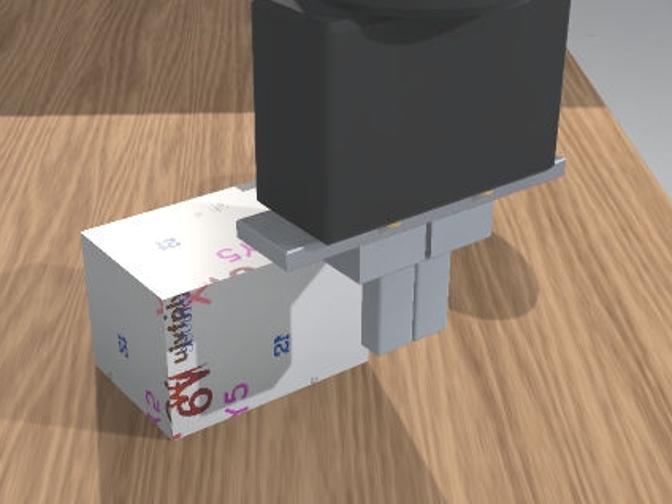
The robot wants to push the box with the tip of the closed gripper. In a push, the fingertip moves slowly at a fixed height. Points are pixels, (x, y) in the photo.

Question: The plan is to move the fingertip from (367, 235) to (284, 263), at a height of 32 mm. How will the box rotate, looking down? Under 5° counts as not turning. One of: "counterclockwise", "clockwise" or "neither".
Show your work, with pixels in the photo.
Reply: In the photo, it goes mostly left.
The center of mass is at (228, 298). Projected to the push's height, it's at (228, 282).
The push's line passes through the center of mass.
Pushing left, through the center of mass, slides it with almost no turn.
Answer: neither
